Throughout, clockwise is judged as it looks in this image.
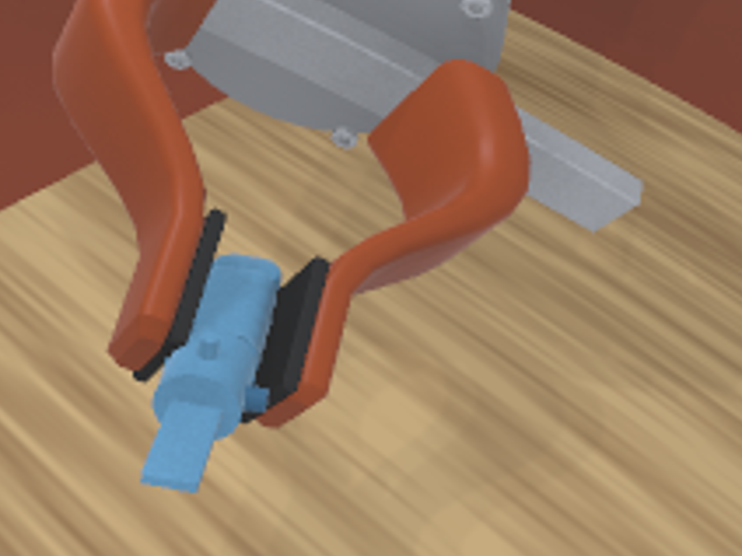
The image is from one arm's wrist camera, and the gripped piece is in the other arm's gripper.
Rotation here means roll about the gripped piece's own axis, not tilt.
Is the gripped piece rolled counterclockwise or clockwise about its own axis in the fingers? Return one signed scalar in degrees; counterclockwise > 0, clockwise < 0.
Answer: 22
